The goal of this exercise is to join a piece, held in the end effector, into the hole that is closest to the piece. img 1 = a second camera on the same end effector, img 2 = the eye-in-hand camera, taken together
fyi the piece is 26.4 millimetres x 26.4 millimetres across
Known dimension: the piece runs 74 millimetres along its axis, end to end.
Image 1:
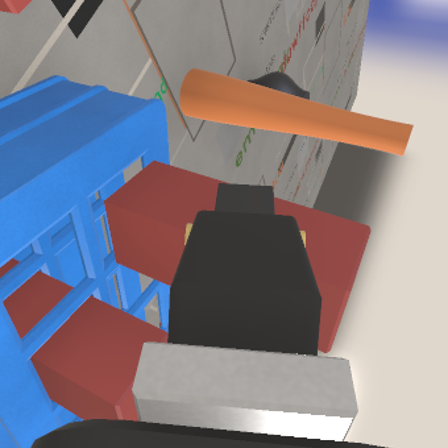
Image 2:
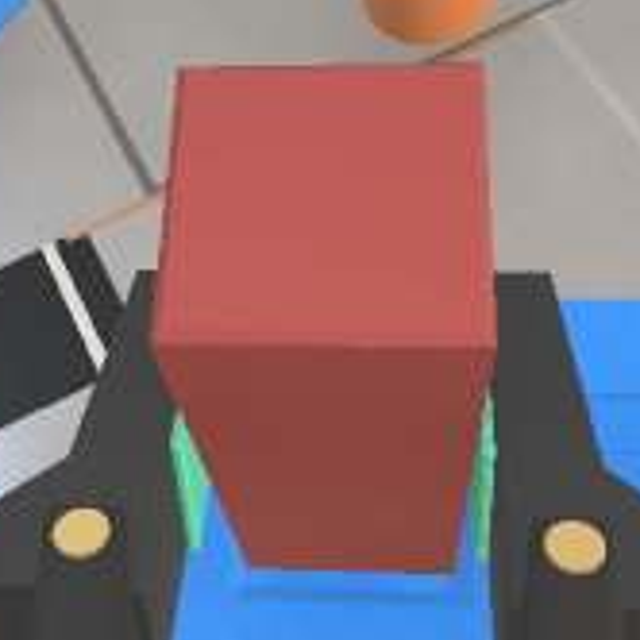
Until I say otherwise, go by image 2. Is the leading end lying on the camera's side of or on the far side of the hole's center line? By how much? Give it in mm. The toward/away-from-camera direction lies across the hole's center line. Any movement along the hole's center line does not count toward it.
0.6 mm to the far side
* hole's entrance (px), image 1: (126, 209)
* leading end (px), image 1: (133, 210)
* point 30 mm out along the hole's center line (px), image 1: (202, 237)
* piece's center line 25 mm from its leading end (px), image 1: (196, 233)
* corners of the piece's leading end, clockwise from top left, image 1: (103, 201), (150, 162), (156, 217), (115, 258)
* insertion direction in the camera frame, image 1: [-0.88, -0.30, 0.36]
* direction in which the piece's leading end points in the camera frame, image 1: [-0.88, -0.30, 0.37]
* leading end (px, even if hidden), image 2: (351, 474)
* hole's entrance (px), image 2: (352, 483)
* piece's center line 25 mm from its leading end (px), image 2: (345, 408)
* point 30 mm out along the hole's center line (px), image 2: (344, 403)
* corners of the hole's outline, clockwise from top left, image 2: (256, 386), (453, 389), (458, 590), (244, 583)
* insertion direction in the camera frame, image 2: [0.10, 0.48, 0.87]
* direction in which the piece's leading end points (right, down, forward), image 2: [0.10, 0.48, 0.87]
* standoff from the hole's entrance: 2.4 mm
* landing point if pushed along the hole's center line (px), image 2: (352, 479)
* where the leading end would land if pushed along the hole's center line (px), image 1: (127, 208)
